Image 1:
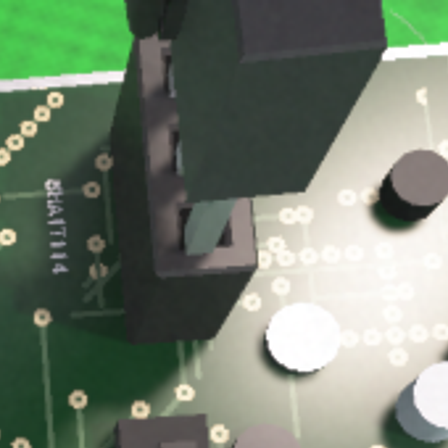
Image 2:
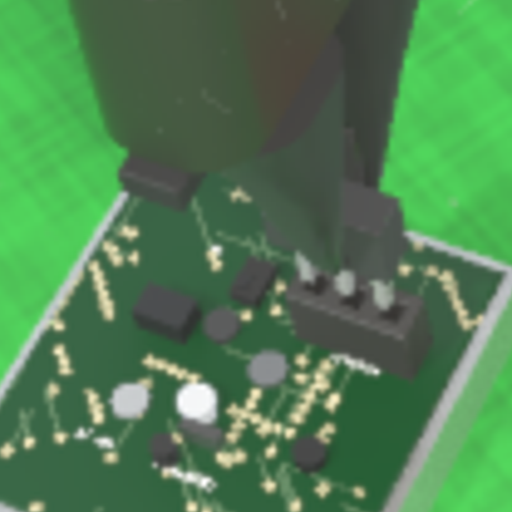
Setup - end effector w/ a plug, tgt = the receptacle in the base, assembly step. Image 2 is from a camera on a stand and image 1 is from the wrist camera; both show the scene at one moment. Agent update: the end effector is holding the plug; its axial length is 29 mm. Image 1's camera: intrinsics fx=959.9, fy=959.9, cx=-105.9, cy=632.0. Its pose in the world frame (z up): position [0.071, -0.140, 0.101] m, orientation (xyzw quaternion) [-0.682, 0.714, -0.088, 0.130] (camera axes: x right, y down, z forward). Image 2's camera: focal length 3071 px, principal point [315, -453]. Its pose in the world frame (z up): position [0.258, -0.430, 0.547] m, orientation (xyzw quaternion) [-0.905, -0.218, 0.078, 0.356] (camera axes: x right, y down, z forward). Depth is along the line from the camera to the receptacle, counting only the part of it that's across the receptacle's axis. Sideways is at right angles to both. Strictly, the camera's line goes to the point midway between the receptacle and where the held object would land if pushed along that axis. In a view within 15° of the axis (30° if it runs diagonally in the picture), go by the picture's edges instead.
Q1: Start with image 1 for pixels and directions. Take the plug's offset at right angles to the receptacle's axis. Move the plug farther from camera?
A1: Yes
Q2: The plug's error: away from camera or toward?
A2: Toward the camera.
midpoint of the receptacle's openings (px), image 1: [196, 145]
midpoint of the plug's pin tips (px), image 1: [189, 162]
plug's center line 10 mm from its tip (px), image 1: [216, 88]
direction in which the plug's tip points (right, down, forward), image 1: [0.08, 0.14, 0.99]
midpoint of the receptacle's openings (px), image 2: [354, 295]
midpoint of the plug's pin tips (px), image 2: [347, 288]
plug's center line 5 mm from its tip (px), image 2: [343, 273]
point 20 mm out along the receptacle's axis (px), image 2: [340, 234]
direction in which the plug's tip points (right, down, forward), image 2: [0.12, 0.74, 0.66]
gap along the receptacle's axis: 0.2 mm
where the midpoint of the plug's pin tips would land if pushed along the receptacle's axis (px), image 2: [347, 289]
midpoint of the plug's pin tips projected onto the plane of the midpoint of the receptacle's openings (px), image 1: [189, 163]
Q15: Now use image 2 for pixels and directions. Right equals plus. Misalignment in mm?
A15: -1.0 mm
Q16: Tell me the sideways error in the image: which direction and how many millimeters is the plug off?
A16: Left, 1.0 mm
